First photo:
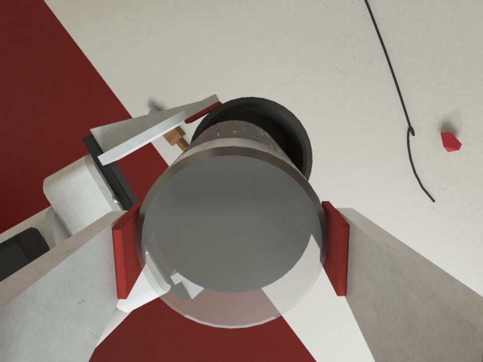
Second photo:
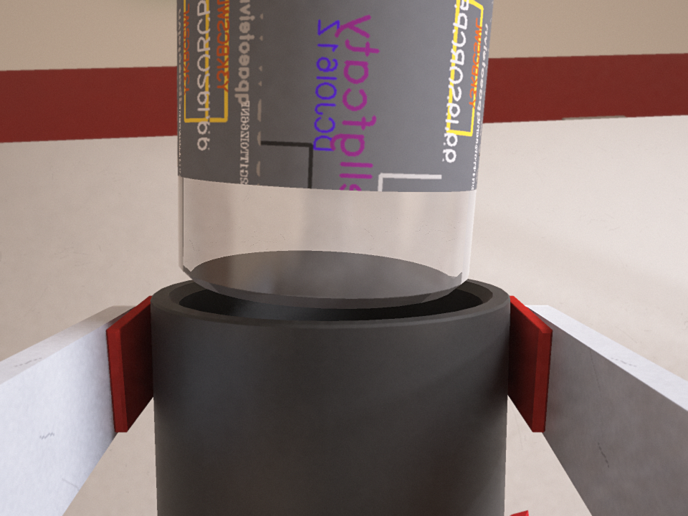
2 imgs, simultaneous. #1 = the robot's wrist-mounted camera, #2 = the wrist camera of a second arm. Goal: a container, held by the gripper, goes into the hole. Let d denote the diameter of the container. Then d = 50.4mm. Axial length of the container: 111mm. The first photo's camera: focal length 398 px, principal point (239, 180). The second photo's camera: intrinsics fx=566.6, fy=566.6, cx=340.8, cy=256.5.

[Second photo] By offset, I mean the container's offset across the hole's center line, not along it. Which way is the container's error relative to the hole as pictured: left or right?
Left

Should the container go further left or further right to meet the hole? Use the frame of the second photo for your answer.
right
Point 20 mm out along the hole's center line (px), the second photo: (331, 186)
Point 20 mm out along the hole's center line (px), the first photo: (254, 163)

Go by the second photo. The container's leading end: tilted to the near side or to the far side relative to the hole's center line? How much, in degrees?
Far side, 5 deg

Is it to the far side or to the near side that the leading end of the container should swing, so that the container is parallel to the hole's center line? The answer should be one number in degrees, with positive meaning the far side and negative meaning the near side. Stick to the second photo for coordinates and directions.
-5
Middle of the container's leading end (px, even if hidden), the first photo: (234, 168)
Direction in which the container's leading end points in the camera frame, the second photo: [-0.05, 0.98, 0.18]
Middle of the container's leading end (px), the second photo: (324, 273)
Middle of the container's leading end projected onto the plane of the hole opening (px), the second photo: (324, 296)
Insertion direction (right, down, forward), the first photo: [-0.06, -0.13, 0.99]

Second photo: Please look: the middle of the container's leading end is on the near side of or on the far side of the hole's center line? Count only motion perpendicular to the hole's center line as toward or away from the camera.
Near side

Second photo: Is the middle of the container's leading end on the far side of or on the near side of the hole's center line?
Near side
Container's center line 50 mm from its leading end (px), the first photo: (233, 189)
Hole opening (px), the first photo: (250, 160)
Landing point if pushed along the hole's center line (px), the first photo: (234, 167)

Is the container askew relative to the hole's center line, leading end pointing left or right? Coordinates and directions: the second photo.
Left
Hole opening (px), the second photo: (331, 288)

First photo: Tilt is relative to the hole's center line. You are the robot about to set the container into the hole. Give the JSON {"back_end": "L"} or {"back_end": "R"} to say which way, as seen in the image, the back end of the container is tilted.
{"back_end": "L"}

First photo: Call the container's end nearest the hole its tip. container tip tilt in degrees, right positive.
3
